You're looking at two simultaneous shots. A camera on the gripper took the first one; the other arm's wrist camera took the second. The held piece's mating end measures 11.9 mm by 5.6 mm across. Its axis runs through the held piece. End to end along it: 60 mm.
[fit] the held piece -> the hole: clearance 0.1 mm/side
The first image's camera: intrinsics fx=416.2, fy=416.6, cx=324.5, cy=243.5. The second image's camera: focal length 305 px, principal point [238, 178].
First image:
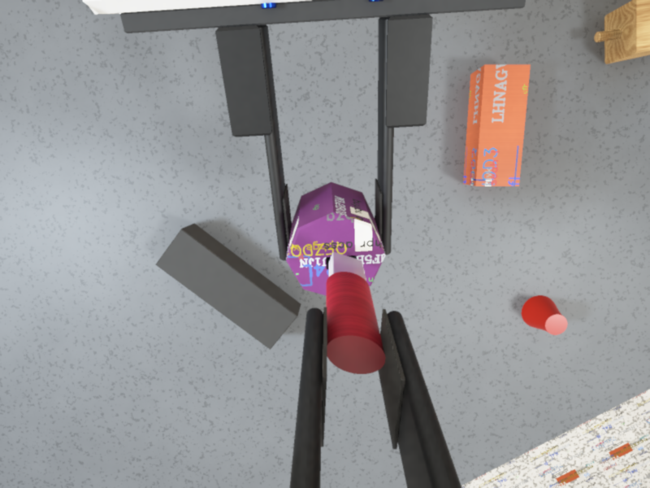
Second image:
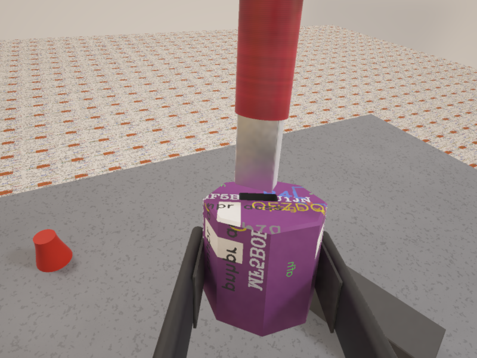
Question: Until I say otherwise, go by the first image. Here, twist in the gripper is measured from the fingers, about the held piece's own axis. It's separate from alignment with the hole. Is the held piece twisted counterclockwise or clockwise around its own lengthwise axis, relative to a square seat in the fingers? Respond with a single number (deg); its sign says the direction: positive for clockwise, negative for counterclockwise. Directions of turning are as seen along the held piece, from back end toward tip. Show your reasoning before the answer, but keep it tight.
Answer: Across its tip, its midline runs from [331, 258] to [359, 267]
Square in the fingers, that would run from [330, 261] to [360, 263]
So it's rolled about 16° clockwise
Final answer: 16

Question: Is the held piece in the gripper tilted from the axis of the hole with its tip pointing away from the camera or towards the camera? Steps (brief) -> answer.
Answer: If it were straight, the held piece would be seen about 30° from end-on
It's seen about 22° from end-on
Its back end leans 30 - 22 = 8° towards the camera, so its tip points away from the camera
Final answer: Away

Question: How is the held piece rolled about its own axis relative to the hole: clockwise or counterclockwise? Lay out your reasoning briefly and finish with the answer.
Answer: Across its tip, its midline runs from [331, 258] to [359, 267]
Matched to the hole, that would run from [330, 263] to [360, 261]
So it's rolled about 22° clockwise
Final answer: Clockwise

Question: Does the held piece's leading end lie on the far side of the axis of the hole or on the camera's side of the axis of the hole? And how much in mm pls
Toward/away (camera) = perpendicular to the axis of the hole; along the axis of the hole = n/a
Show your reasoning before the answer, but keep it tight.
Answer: The first image: tip at [345, 262], hole at [341, 262]
The second image: tip at [255, 184], hole at [258, 196]
Let g be the gap along the axis, d the offset away from the first image's camera, and s the offset to the right in the first image
s ≈ 1.5 mm
In the first image it looks 0.1 mm out along the axis: 0.5 g + 0.87 d - 0.01 s = 0.1
In the second image it looks 3.7 mm out along the axis: 0.92 g + 0.4 d - 0.05 s = 3.7
Solving: g = 5.4 mm, d = -3.0 mm
Final answer: Camera's side, 3.0 mm
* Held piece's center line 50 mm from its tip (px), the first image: [353, 332]
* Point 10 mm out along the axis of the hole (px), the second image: [260, 166]
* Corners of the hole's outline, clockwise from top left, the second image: [239, 192], [276, 193], [278, 201], [238, 200]
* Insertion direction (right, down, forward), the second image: [-0.04, 0.94, 0.35]
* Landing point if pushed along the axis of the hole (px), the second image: [254, 200]
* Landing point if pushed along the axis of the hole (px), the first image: [344, 255]
